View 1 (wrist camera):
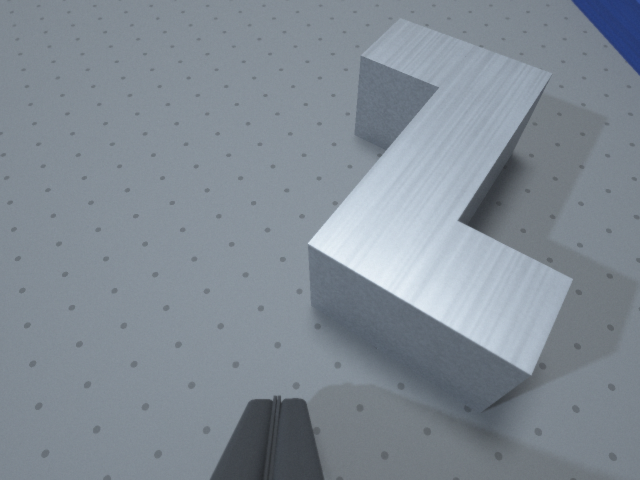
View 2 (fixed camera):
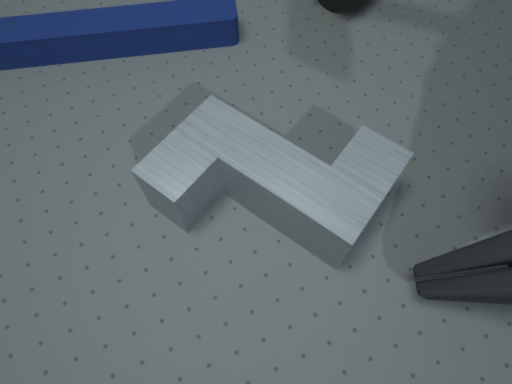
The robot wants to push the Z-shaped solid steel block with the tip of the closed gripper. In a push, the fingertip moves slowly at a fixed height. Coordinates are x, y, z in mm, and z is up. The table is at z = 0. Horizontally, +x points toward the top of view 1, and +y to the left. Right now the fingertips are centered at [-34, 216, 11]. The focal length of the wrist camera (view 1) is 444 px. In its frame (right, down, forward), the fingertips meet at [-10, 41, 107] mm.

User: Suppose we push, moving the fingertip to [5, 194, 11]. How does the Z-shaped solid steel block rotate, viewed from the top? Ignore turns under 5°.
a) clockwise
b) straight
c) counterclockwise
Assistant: b

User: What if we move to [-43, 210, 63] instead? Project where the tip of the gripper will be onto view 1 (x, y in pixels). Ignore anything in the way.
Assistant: [284, 400]

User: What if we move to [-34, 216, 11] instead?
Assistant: [275, 412]

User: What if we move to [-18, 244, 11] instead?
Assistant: [172, 346]
